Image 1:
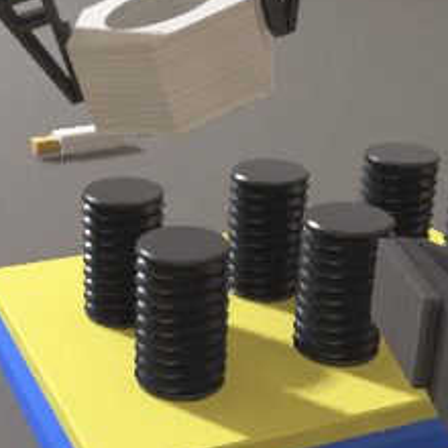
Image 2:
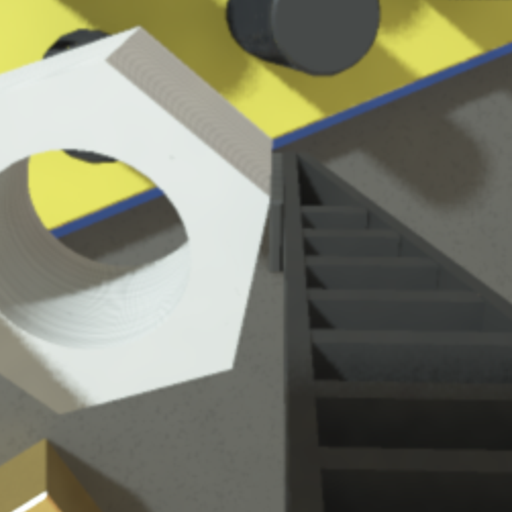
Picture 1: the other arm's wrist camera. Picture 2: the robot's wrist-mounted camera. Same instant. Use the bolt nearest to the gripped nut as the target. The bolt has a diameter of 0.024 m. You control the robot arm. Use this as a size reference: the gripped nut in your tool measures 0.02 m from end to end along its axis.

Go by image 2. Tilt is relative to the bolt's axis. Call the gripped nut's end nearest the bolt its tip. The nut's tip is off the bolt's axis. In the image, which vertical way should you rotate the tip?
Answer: Down
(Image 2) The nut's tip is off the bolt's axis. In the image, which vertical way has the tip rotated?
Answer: Up
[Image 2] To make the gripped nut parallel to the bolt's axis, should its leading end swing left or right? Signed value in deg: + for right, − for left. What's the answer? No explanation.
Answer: -18
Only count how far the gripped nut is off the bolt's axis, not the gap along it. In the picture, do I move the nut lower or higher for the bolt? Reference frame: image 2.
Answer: Move it higher in the picture.
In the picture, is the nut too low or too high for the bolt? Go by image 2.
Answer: It's too low in the picture.
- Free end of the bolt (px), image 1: (183,242)
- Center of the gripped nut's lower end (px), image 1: (186,92)
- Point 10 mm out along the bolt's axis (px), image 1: (184,203)
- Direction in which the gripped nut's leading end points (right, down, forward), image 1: [0.31, 0.81, 0.50]
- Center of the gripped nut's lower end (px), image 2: (118,186)
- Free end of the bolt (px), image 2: (101,102)
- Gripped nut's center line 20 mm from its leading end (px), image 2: (80,253)
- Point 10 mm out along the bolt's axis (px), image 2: (106,111)
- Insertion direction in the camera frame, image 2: [-0.28, -0.23, 0.93]
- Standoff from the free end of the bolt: 38.3 mm
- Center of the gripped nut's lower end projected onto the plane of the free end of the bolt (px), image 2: (98,135)
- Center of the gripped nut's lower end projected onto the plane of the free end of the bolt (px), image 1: (182,252)
